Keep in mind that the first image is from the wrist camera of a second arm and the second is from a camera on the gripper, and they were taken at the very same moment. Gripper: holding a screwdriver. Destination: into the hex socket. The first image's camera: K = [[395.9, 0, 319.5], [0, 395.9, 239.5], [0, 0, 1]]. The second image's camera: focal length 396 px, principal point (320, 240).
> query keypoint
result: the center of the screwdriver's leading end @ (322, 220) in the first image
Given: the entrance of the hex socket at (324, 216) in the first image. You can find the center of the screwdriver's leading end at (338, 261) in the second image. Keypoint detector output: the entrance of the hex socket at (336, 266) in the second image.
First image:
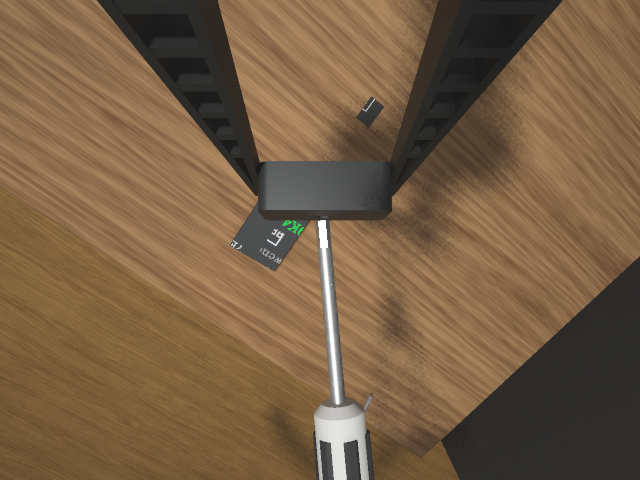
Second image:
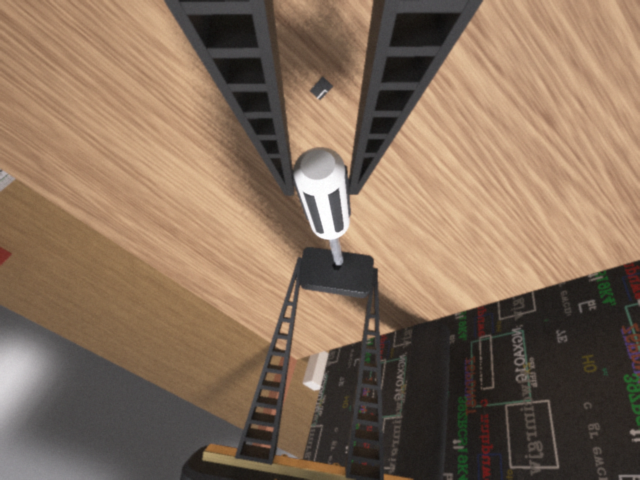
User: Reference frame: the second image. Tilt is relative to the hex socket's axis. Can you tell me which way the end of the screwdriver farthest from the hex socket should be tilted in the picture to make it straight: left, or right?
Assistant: Right

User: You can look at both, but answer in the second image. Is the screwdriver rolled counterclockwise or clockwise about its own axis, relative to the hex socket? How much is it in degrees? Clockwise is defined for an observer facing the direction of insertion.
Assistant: Can't tell exactly from this view: probably between 5 deg clockwise and 24 deg counterclockwise. I'd look again from closer, or from another side.

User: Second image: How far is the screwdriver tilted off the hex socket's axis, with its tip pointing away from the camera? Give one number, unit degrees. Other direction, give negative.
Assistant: 0

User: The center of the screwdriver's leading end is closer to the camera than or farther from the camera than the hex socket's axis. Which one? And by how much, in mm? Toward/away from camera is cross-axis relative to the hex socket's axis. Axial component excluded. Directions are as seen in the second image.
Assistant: farther, 2.5 mm

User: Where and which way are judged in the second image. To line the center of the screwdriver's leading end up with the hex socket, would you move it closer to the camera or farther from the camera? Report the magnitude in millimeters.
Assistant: closer, 2.5 mm
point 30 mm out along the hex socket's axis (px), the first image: (324, 302)
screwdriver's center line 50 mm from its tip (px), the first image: (334, 362)
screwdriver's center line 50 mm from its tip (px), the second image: (332, 233)
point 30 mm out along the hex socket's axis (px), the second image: (338, 251)
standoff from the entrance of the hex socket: 1.0 mm
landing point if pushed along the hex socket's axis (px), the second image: (338, 262)
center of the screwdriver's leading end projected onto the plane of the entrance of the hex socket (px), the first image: (322, 217)

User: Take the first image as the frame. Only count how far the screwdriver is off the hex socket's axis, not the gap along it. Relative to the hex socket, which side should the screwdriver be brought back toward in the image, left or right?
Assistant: Right
